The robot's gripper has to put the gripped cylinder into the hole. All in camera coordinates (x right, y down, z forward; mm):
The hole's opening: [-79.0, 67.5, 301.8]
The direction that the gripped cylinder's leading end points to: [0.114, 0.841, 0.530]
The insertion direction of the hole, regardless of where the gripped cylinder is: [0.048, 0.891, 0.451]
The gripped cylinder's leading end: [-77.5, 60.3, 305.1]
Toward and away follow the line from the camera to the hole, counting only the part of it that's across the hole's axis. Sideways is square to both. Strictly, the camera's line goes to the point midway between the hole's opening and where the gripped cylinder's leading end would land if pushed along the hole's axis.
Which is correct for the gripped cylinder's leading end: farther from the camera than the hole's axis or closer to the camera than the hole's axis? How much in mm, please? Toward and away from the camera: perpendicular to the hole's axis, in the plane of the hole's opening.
Farther, 5.2 mm
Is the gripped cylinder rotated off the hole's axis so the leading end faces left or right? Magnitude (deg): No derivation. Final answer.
Right, 5.4°
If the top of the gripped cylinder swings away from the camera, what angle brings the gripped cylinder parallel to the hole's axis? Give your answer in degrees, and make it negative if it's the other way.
3.7
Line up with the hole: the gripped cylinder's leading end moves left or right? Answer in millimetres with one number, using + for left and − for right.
3.7
